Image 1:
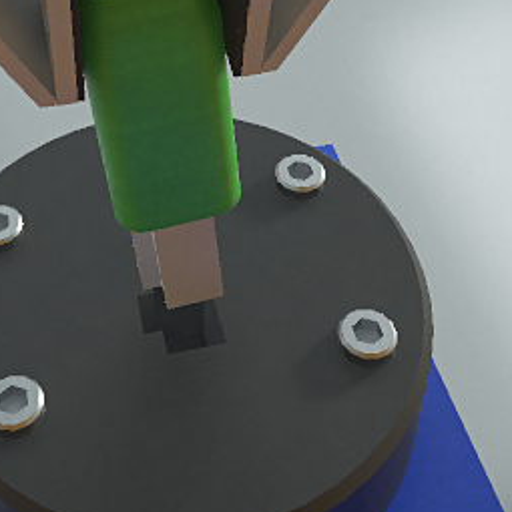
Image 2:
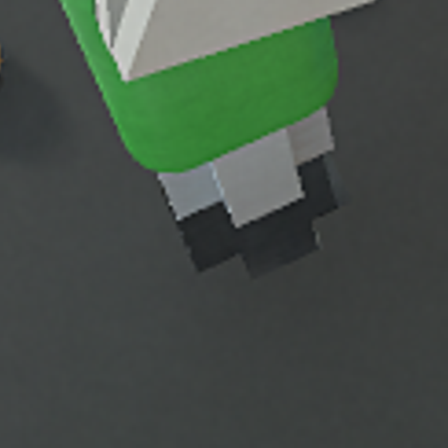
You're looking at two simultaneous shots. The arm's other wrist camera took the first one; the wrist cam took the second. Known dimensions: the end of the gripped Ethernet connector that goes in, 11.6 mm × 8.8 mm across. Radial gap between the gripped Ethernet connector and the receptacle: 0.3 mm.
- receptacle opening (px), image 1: (186, 306)
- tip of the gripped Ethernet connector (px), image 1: (185, 263)
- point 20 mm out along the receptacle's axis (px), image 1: (183, 195)
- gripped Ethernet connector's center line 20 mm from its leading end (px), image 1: (165, 147)
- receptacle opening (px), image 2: (256, 195)
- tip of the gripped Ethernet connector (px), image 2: (237, 143)
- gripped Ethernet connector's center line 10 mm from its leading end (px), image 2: (218, 85)
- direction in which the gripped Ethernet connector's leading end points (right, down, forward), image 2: [0.15, 0.54, 0.82]
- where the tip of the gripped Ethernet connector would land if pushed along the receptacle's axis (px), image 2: (256, 195)
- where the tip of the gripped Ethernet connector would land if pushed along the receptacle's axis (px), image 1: (186, 306)
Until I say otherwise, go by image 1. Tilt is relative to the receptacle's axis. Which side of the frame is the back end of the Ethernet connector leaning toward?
Left
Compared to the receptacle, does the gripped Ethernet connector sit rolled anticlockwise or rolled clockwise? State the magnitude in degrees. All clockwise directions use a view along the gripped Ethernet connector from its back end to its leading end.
0°
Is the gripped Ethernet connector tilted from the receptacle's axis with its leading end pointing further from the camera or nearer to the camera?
further
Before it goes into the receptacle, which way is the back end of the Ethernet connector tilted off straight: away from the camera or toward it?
The back end is tilted 2° toward the camera.
